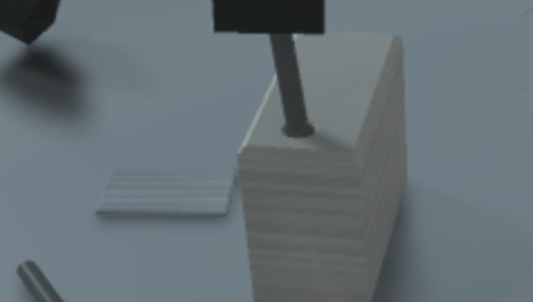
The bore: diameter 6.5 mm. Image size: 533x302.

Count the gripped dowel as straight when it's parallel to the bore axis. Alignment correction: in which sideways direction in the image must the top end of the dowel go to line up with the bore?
Right
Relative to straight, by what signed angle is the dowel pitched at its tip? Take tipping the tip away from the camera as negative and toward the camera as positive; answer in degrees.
+5°
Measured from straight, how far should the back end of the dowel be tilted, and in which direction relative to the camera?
5°, toward the camera
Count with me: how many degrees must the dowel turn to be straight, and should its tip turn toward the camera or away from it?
5 degrees, away from the camera.
